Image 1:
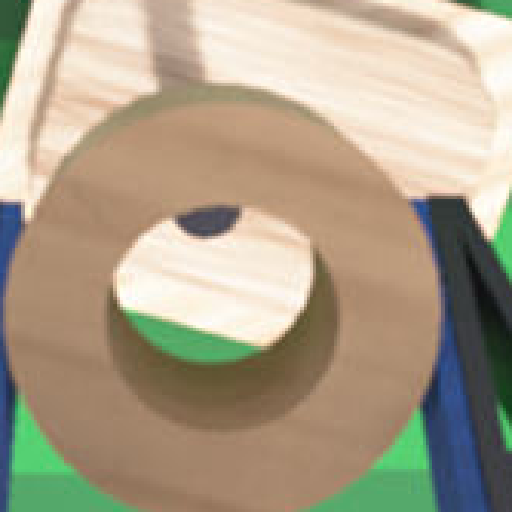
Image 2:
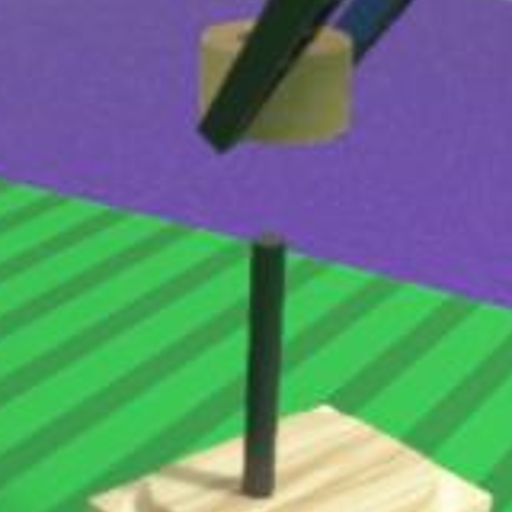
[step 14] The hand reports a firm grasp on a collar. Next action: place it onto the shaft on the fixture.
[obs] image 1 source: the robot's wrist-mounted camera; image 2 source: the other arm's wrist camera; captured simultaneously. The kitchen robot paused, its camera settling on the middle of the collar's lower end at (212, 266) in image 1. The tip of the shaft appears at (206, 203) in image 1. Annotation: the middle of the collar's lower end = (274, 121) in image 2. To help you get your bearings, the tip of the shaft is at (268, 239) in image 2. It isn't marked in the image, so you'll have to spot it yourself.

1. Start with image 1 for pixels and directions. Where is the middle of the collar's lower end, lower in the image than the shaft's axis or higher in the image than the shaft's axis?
lower

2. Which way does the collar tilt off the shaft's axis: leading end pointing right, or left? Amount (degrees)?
0.1 degrees left
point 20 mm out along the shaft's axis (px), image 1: (214, 246)
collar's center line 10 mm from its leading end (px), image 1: (218, 297)
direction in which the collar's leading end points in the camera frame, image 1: [0.00, -0.21, 0.98]
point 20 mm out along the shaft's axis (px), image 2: (271, 141)
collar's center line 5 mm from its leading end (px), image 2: (275, 96)
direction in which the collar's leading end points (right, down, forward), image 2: [0.03, 0.90, 0.44]
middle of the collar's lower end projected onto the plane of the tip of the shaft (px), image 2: (270, 240)
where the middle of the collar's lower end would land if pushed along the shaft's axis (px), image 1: (202, 210)

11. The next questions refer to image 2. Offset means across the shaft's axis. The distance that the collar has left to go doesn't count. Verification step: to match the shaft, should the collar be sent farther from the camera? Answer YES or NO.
YES

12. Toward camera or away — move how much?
1 mm away from the camera.
